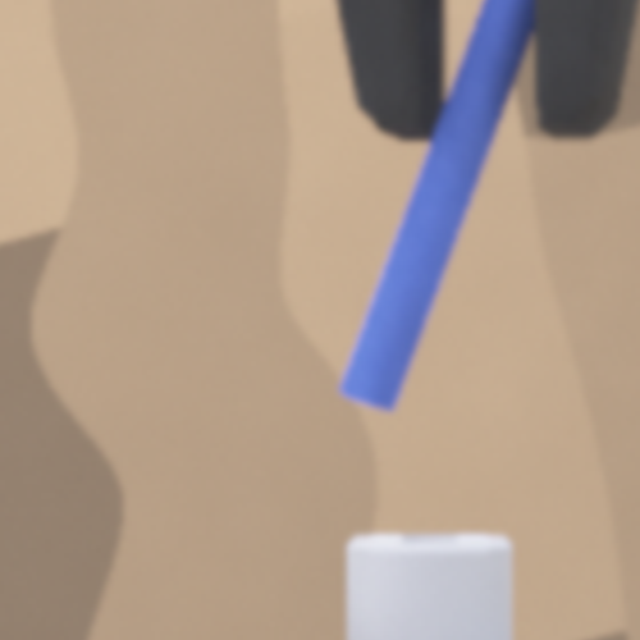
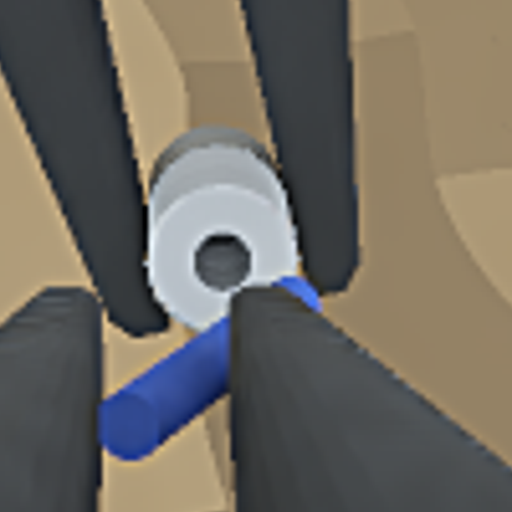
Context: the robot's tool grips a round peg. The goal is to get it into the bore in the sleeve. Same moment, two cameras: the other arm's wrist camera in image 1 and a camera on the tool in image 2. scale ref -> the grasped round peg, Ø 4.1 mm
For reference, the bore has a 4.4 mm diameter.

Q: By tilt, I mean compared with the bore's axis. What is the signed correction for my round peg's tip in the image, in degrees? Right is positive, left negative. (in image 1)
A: 20°
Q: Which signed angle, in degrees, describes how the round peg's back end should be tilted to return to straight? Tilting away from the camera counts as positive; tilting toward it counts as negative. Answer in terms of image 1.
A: +7°
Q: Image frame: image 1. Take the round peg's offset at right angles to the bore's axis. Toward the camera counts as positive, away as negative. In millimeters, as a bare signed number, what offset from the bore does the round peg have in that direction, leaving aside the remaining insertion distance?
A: -2
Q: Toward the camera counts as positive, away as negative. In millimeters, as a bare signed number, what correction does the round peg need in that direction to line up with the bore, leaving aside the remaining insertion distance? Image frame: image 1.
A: 2
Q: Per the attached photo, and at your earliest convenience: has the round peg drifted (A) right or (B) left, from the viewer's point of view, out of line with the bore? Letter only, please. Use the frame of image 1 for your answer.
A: B
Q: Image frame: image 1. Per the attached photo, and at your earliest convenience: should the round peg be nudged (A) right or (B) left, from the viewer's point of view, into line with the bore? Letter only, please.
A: A
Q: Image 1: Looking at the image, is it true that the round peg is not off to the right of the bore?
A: Yes
